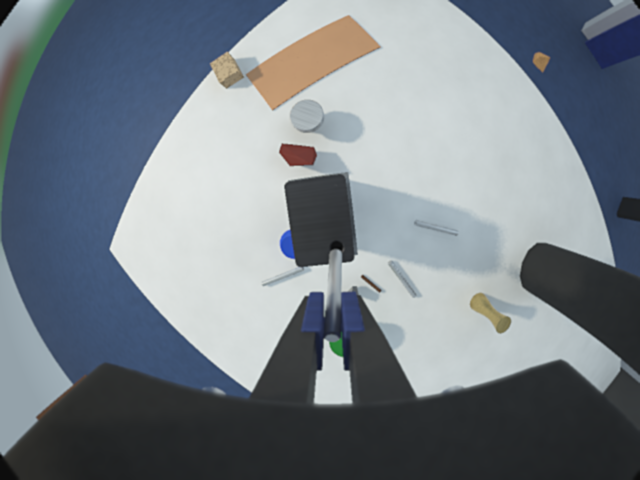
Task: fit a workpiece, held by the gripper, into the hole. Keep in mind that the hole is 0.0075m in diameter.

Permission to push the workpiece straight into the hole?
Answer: Not yet. Tilt the workpiece's rear end 21 degrees toward the top of the picture, pivoting on its tip. Then guide it straight in.
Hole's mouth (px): x=336, y=247
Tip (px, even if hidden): x=335, y=253
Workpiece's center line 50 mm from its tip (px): x=332, y=330
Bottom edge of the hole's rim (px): x=336, y=253
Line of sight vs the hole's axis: 13 degrees
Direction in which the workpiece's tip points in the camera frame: [0.06, -0.52, 0.85]
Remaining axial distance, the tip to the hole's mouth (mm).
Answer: Can't tell exactly when looking along the axis: probably 6 to 22 mm. A side view would settle it.
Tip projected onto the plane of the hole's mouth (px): x=336, y=247
